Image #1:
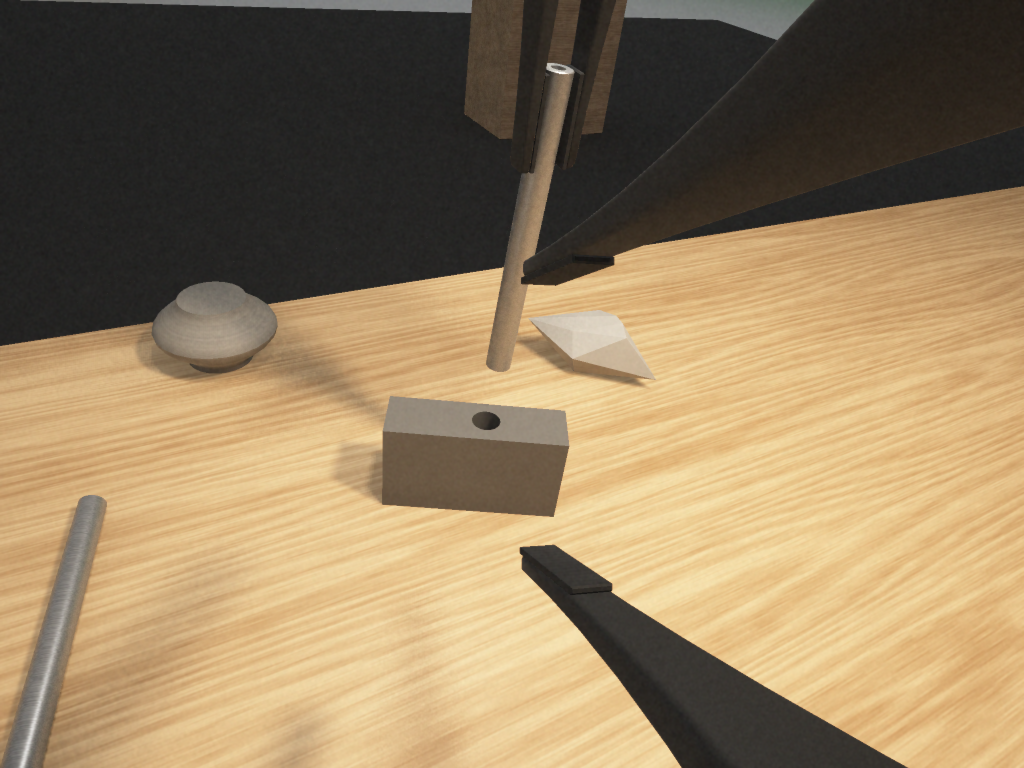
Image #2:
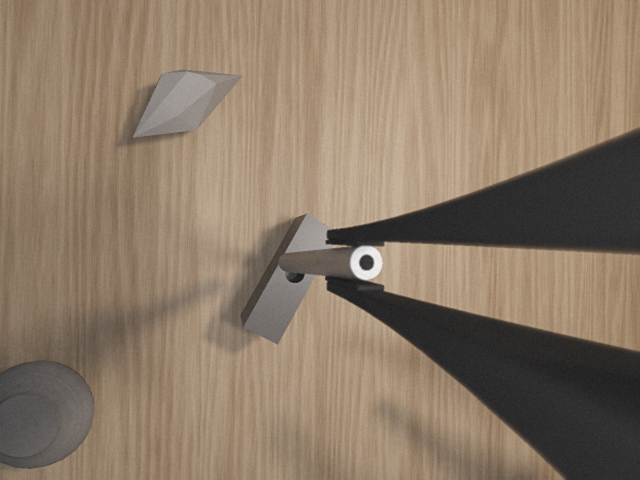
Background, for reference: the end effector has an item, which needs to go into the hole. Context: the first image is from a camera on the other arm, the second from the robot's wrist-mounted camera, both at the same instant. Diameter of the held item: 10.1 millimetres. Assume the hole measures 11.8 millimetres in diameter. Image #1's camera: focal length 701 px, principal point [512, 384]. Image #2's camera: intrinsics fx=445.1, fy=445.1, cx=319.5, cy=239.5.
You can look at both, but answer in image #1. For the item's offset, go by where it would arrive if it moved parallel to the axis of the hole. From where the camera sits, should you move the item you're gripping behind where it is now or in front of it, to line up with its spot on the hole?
In front
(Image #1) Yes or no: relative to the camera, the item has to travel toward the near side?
Yes
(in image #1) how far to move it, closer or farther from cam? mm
closer, 10 mm
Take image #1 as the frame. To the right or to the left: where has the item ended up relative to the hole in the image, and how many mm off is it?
To the right, 2 mm
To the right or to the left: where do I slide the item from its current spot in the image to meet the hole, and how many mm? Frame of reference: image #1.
To the left, 2 mm
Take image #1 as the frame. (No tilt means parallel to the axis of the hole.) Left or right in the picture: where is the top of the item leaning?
Right
